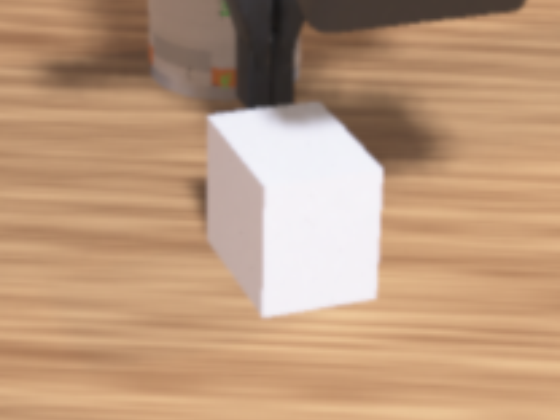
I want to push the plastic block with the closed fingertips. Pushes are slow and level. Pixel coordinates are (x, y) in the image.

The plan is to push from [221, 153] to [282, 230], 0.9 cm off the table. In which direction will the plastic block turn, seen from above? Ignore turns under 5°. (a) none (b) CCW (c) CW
a
